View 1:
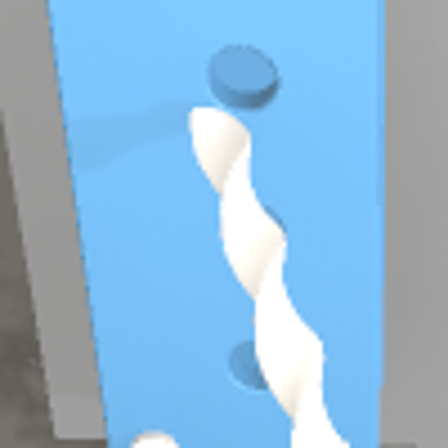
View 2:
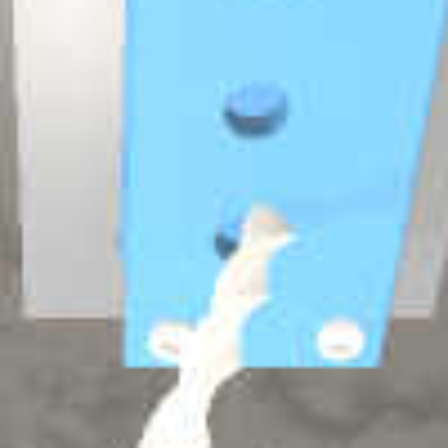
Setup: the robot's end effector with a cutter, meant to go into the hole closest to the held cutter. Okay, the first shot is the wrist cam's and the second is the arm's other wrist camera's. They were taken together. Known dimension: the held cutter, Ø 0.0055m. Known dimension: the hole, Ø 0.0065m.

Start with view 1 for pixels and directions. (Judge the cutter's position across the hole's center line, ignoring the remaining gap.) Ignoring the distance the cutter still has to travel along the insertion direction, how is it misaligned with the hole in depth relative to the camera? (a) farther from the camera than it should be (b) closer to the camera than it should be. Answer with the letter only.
a
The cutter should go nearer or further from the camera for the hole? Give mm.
Nearer, 4.1 mm.
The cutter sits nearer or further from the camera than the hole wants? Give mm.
Further, 4.1 mm.
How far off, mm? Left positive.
1.5 mm
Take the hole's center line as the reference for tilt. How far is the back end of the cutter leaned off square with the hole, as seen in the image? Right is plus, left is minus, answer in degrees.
19.7°
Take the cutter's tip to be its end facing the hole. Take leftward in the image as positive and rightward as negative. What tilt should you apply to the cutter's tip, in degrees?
-19.7°
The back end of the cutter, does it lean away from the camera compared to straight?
Yes
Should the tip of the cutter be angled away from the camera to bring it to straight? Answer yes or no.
yes
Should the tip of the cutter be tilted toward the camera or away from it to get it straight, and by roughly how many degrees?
Away from the camera, 7.1°
